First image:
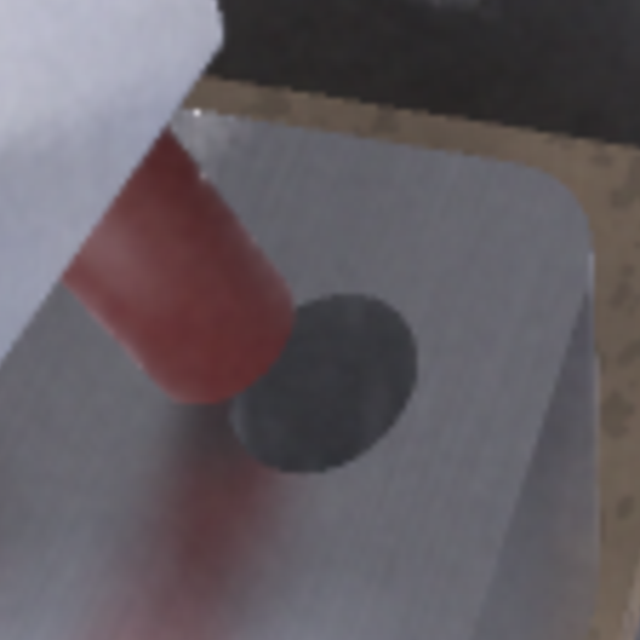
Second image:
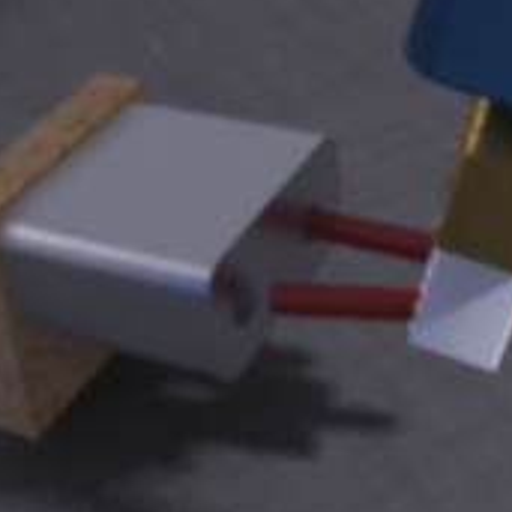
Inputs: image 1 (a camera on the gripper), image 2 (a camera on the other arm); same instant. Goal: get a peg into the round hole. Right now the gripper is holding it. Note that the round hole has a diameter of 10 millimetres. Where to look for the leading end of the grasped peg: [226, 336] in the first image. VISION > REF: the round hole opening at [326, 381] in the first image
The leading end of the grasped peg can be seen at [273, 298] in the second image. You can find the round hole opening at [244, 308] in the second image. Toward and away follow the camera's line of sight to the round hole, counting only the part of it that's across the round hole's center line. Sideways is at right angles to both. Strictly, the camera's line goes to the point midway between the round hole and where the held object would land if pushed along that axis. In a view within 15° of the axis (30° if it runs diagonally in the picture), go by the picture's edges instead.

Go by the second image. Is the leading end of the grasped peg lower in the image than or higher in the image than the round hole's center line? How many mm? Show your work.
Tip at [273, 298], round hole at [244, 308]
Gap along the axis ≈ 4.8 mm
Pushed straight in, it lands at [255, 294]
Its miss has a component of 16.4 px toward the top of the picture
Scale that way ≈ 4.48 px/mm
Offset = 16.4 / 4.48 = 3.7 mm
=> 3.7 mm higher
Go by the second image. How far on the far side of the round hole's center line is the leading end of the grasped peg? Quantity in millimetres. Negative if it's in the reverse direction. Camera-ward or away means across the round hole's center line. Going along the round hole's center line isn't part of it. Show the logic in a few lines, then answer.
The second image: tip at [273, 298], round hole at [244, 308]
The first image: tip at [226, 336], round hole at [326, 381]
Let g be the gap along the axis, d the offset away from the second image's camera, and s the offset downward in the second image
s ≈ -3.7 mm
In the second image it looks 5.9 mm out along the axis: 0.89 g + 0.46 d = 5.9
In the first image it looks 4.4 mm out along the axis: 0.4 g + 0.9 d + 0.19 s = 4.4
Solving: g = 4.8 mm, d = 3.5 mm
=> 3.5
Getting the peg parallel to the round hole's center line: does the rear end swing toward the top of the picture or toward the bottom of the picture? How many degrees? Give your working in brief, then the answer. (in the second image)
Tip at [273, 298]
30 mm back along its center line: [400, 304]
If it were straight, that would be at [392, 326]
The difference has a component of 23.6 px toward the top of the picture
At about 4.6 px/mm, that's 23.6 / 4.6 = 5.1 mm
Its rear end leans asin(5.1 / 30) = 10° that way, so its tip points toward the bottom of the picture
=> 10° down
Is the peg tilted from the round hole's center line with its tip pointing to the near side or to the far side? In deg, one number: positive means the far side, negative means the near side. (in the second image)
-8
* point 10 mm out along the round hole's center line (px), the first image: [309, 306]
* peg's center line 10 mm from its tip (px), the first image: [160, 257]
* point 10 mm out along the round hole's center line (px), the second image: [282, 317]
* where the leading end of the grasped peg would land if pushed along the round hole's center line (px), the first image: [237, 371]
